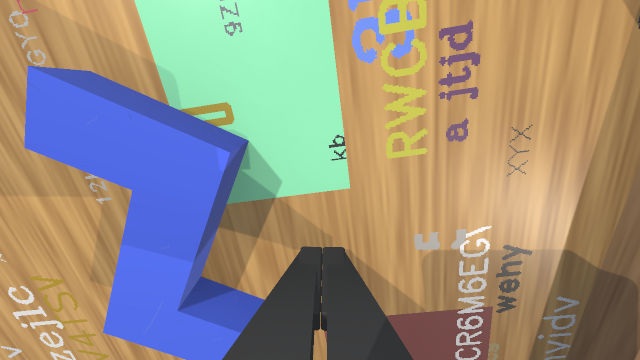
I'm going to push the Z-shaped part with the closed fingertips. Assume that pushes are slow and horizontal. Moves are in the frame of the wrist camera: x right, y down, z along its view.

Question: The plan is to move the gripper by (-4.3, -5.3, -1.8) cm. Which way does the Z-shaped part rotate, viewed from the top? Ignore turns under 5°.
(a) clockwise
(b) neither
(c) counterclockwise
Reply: c
